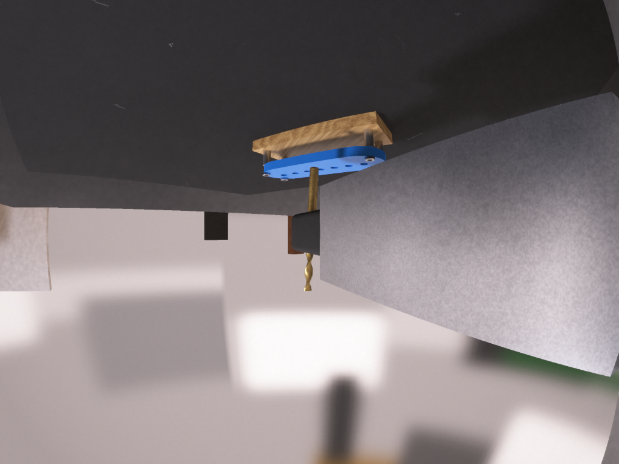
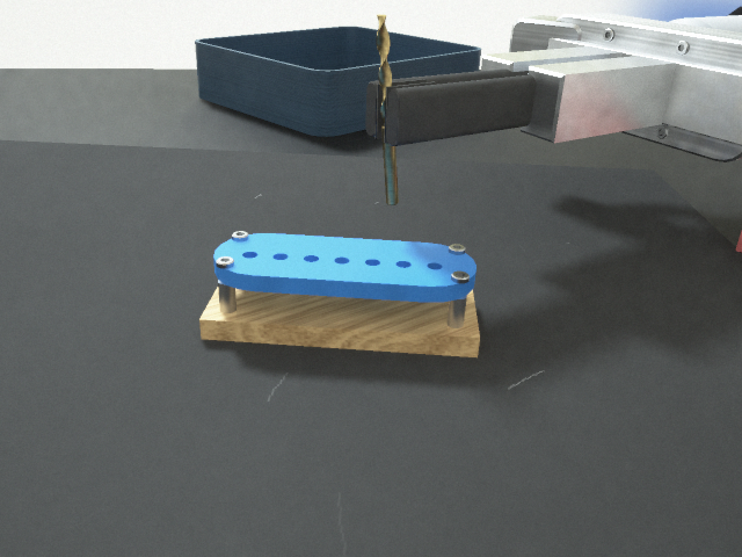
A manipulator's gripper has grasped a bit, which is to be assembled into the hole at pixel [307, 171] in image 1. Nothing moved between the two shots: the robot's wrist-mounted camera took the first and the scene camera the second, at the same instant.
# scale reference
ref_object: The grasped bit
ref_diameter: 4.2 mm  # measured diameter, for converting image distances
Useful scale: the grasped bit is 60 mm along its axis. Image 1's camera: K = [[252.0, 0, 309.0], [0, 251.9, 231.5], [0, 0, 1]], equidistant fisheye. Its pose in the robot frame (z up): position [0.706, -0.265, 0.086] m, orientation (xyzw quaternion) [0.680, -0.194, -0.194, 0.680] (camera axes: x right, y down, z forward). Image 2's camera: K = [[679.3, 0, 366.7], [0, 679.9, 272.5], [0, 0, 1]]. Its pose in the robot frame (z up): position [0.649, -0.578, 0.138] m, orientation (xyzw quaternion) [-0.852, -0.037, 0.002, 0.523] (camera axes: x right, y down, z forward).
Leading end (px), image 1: (314, 167)
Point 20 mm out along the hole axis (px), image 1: (307, 203)
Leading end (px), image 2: (392, 203)
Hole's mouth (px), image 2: (311, 258)
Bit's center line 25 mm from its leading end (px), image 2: (388, 131)
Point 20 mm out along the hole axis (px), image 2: (311, 196)
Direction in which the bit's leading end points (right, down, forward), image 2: [0.07, 0.86, 0.50]
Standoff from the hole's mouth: 7.4 mm
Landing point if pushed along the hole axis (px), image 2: (391, 223)
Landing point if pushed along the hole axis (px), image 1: (314, 152)
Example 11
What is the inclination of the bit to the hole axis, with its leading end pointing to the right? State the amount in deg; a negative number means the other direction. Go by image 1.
3.1
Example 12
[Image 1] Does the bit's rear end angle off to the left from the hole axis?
Yes
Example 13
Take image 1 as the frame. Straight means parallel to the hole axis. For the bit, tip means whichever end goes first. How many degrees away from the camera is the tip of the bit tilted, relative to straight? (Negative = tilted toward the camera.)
-6.4°
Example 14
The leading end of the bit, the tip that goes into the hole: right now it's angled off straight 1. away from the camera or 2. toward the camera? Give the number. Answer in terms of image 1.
2
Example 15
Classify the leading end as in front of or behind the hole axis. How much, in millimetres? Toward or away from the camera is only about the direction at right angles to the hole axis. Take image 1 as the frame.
38.3 mm in front
